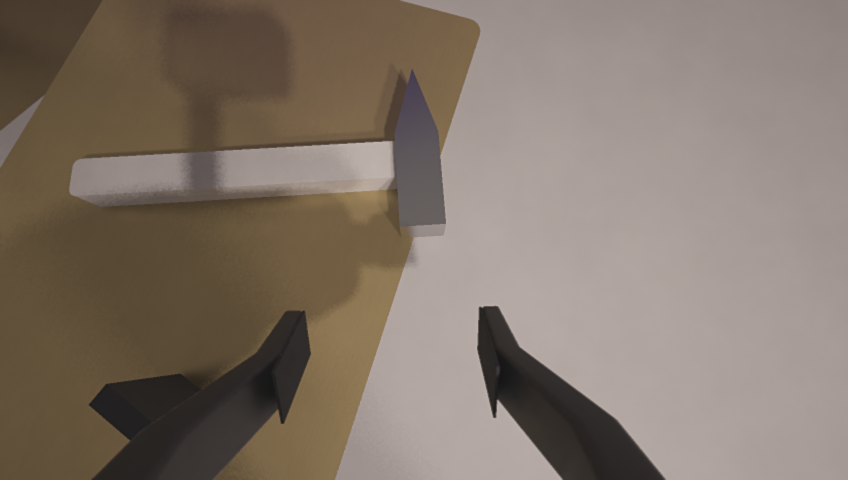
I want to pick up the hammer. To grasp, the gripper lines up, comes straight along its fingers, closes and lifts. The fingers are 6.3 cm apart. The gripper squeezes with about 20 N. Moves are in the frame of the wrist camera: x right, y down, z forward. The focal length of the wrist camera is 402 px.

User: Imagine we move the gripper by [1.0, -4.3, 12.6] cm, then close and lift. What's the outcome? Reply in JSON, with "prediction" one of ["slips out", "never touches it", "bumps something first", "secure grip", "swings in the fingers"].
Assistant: {"prediction": "swings in the fingers"}

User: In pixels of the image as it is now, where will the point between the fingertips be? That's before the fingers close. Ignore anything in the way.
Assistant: [421, 227]

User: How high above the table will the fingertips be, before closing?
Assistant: 2.4 cm

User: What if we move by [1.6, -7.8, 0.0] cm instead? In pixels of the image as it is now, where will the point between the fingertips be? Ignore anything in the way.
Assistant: [435, 121]

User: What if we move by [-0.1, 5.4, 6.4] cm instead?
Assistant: [401, 404]
